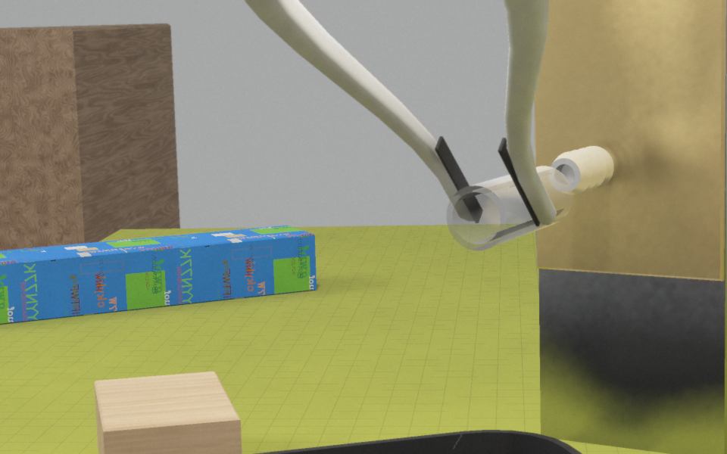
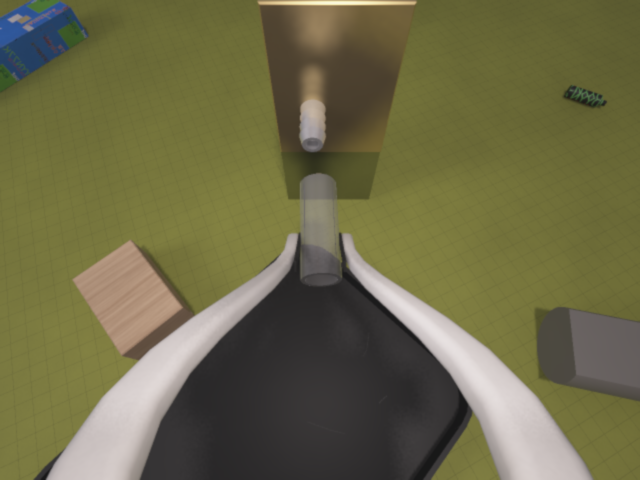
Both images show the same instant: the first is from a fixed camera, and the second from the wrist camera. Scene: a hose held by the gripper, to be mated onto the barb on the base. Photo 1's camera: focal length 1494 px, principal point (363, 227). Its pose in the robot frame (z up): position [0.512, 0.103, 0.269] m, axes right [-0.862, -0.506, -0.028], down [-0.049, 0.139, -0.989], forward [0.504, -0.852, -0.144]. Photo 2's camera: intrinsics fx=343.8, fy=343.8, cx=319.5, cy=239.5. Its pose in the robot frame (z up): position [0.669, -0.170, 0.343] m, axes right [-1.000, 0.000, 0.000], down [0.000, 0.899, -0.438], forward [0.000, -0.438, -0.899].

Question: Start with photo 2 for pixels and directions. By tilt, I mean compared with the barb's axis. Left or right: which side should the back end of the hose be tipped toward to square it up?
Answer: Left

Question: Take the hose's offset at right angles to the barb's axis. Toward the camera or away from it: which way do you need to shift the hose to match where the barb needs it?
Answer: Toward
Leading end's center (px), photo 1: (545, 195)
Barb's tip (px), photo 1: (564, 175)
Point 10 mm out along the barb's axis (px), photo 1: (549, 179)
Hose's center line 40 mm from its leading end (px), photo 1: (483, 215)
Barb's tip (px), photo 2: (312, 144)
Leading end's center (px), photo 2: (318, 184)
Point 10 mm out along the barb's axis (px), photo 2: (312, 162)
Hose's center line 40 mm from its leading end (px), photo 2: (321, 270)
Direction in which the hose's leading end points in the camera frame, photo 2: [-0.03, -0.90, 0.44]
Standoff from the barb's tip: 19 mm
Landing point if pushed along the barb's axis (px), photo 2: (318, 149)
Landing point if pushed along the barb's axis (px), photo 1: (573, 187)

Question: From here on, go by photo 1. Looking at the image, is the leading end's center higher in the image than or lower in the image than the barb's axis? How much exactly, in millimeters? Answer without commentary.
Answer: Lower, 4 mm
